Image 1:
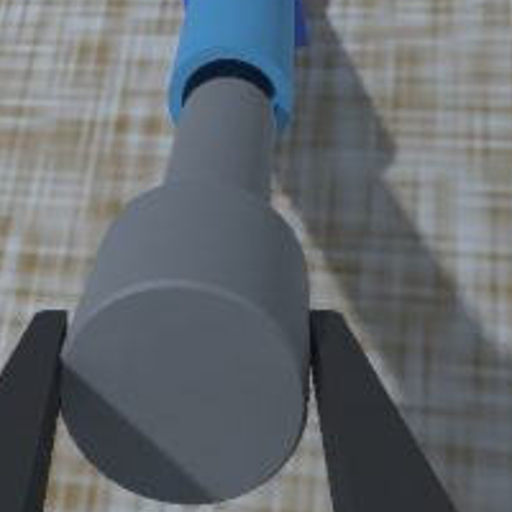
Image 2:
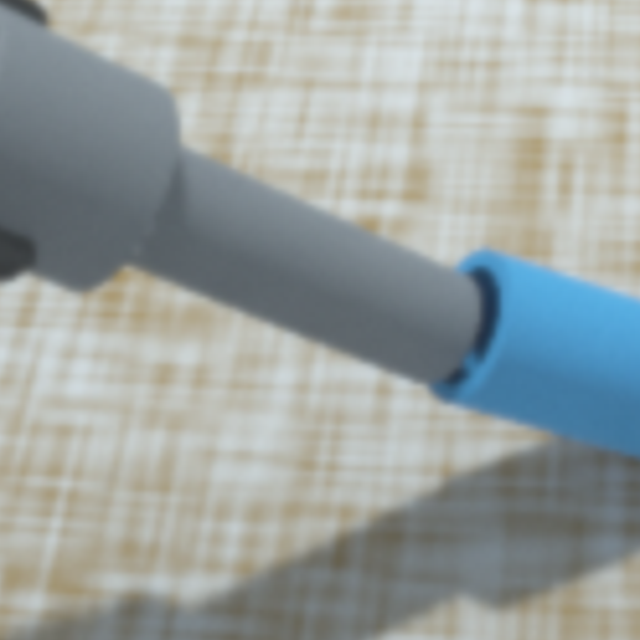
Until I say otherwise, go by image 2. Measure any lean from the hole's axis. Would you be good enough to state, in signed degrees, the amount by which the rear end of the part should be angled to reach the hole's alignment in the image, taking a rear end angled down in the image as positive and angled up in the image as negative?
+5°
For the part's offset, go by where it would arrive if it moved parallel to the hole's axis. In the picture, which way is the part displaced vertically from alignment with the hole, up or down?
Down
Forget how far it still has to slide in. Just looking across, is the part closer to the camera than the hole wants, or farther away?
farther away
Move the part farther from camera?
No
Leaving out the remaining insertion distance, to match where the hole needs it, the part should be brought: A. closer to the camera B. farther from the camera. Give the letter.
A
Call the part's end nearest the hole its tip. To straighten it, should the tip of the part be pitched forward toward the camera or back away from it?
The tip should be pitched forward toward the camera.
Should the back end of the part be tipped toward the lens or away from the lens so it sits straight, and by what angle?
Away from the lens, 7°
